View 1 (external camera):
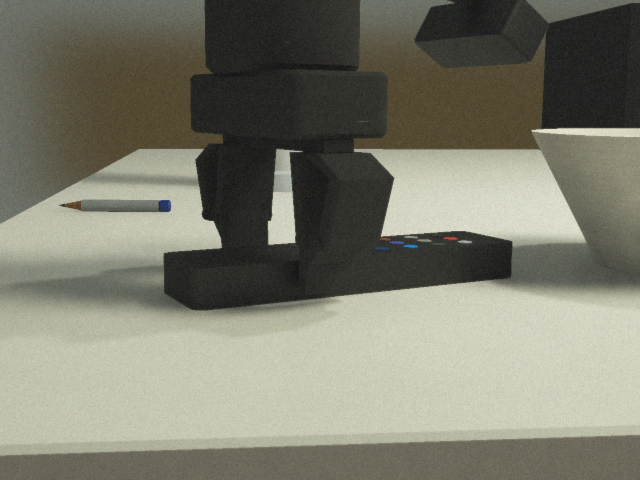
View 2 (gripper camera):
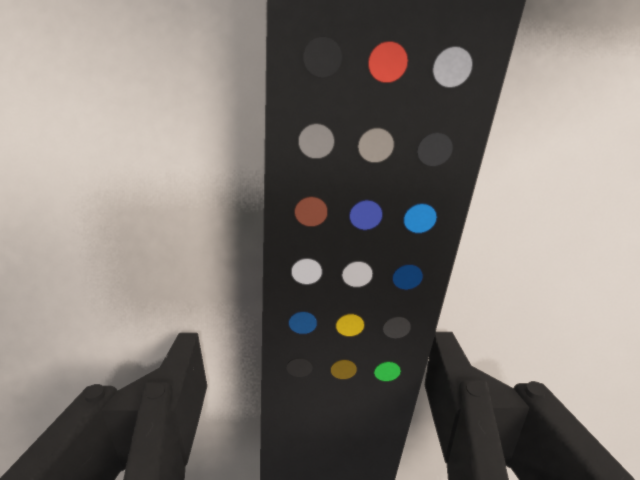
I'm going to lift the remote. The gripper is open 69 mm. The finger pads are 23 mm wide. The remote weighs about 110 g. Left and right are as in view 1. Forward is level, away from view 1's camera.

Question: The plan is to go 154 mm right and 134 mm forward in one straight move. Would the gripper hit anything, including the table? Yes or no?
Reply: Yes
